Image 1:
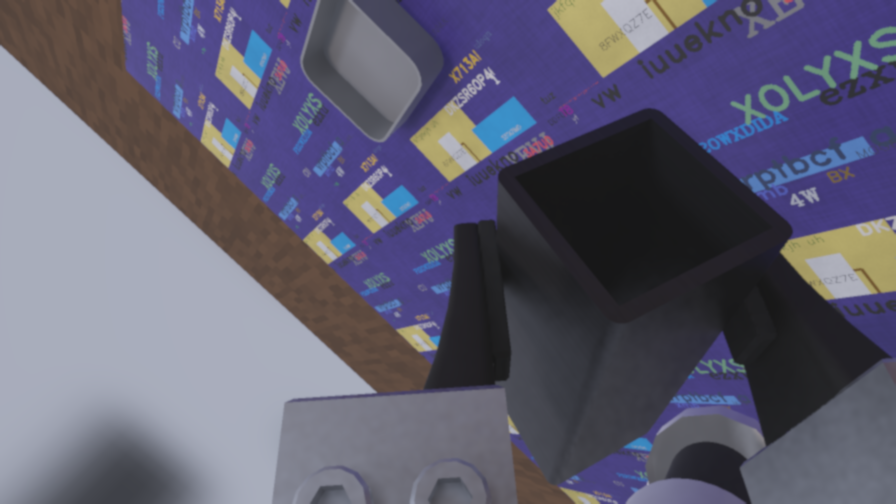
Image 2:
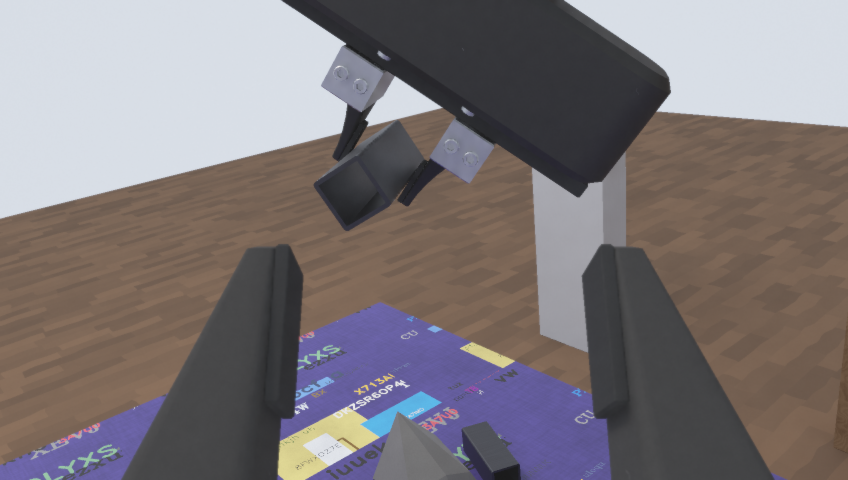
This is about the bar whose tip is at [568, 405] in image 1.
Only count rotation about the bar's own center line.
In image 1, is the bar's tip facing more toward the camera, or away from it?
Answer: Away
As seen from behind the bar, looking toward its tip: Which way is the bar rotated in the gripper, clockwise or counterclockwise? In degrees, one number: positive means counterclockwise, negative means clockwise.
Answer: +24
